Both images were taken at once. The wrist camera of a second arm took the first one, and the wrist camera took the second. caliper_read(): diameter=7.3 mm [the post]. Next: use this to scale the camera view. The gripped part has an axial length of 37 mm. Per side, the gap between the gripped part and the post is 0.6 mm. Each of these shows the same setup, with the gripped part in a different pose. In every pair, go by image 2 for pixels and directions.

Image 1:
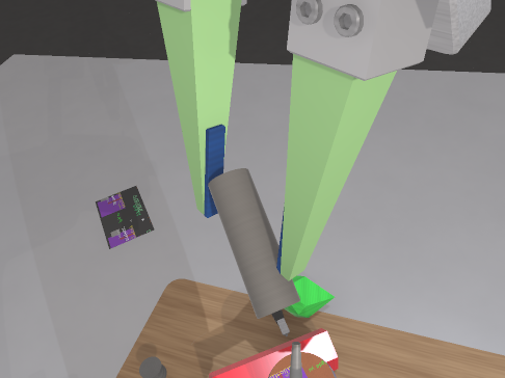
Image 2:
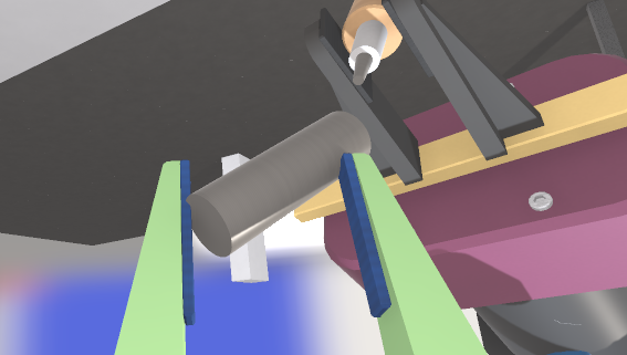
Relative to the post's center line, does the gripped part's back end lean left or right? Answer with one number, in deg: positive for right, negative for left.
-28

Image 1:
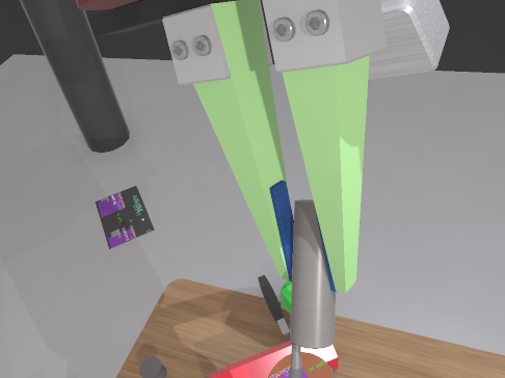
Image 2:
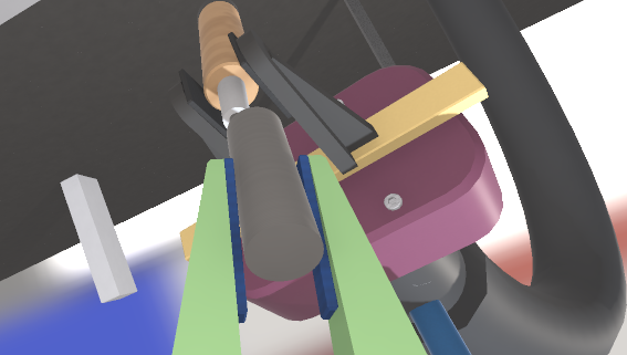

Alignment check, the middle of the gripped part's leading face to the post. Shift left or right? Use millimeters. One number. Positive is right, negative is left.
-3.2
